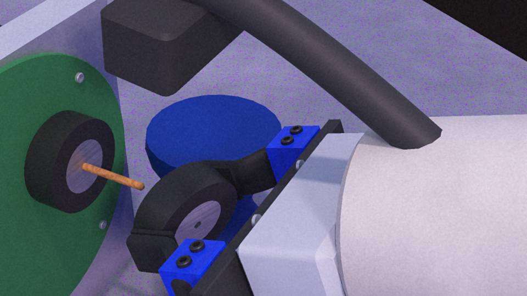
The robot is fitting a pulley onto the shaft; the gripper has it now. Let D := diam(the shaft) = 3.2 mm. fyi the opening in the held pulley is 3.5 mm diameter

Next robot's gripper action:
Swing the pulley's back end 20° up in the image and 5° farther from the camera, pivoting on its leading end. Move the pulley 1 mm up in the image and 2 mm closer to the camera. Then push it straight on.
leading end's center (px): (174,202)
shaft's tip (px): (143,187)
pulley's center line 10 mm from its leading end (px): (190,217)
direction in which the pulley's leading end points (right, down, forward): [-0.68, -0.57, 0.46]
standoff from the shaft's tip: 14 mm
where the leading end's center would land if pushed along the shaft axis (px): (144,191)
